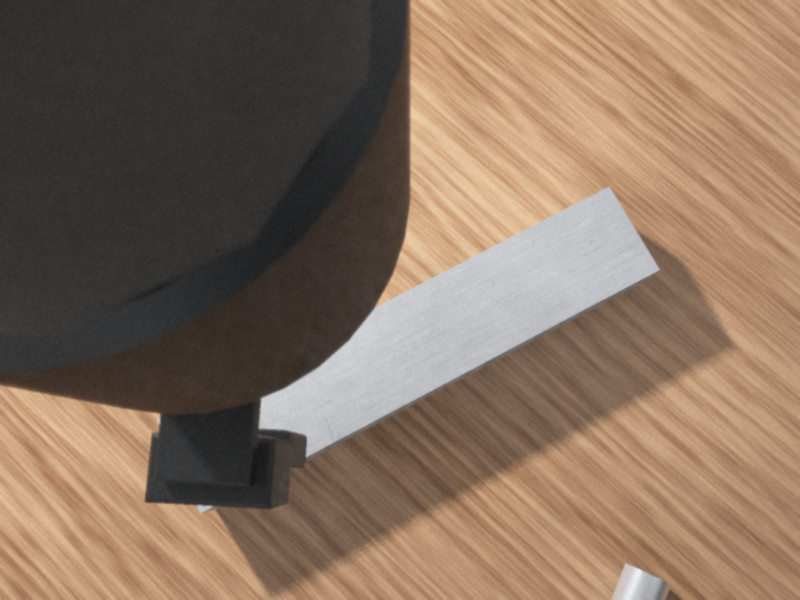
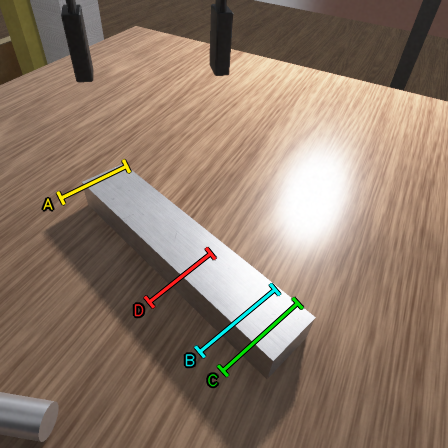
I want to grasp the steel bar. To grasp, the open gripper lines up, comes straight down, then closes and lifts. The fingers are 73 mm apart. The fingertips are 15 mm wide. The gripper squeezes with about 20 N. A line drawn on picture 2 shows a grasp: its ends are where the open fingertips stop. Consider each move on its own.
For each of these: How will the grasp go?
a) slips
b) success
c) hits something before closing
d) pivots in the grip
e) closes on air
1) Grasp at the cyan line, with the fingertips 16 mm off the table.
d
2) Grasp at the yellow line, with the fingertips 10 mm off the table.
e
